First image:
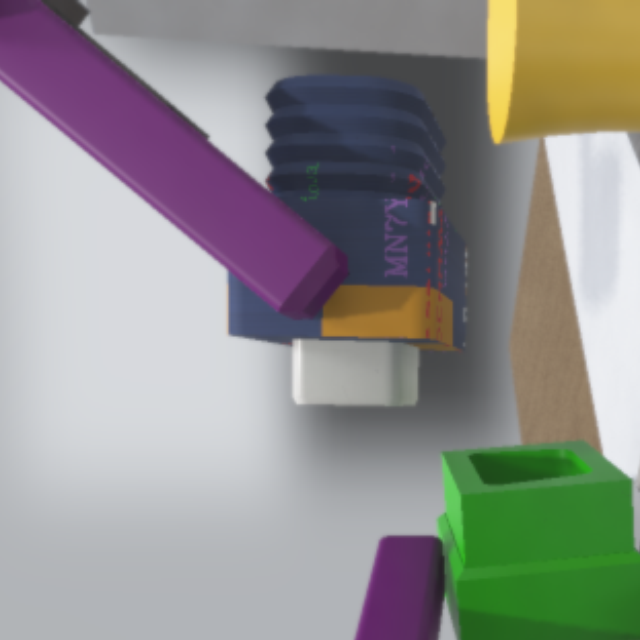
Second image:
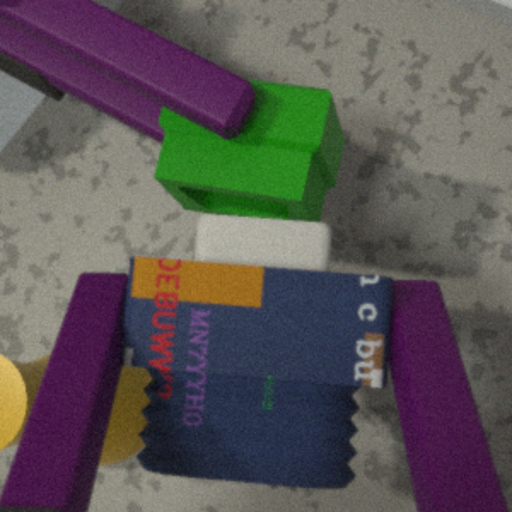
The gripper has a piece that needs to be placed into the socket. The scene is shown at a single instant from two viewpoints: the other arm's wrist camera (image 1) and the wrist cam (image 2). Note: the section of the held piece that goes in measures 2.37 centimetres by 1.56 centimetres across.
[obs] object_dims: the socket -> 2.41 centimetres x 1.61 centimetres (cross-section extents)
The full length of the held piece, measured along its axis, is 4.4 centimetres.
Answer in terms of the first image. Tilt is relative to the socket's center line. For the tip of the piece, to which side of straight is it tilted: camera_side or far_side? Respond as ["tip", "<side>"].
["tip", "camera_side"]

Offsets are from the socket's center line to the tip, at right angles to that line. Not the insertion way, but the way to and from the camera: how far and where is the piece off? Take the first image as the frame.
11.2 mm too far from the camera

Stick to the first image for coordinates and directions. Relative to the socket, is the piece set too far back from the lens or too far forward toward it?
Too far back from the lens, 11.2 mm.

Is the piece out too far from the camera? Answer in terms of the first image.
Yes

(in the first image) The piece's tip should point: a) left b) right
b

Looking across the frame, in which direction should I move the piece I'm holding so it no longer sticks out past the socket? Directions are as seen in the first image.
To the right.
